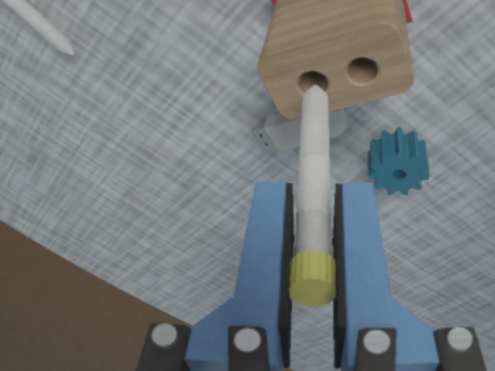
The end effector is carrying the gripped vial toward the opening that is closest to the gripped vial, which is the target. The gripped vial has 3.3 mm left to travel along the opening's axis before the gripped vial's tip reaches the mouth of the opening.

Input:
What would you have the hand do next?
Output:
Tilt the gripped vial's back end 3.1° to the left and 5.6° away from the viewer, pivoting on its tip. Shift the gripped vial 0.9 mm to the left and 1.5 mm away from the viewer. Then push it straight in.

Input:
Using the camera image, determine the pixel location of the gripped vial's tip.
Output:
(315, 87)

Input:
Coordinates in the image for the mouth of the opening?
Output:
(312, 85)

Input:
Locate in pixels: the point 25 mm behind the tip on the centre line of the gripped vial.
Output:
(314, 131)

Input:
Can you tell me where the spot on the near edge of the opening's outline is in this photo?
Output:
(314, 72)

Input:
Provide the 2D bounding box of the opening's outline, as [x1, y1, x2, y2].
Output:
[297, 72, 327, 97]

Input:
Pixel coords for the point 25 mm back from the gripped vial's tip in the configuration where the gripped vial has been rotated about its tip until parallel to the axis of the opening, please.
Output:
(309, 138)

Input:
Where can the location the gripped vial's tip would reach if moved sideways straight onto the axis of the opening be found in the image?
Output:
(312, 91)

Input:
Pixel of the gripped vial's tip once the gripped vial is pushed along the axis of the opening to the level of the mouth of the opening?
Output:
(316, 81)

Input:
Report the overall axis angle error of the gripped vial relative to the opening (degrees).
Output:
6.4°
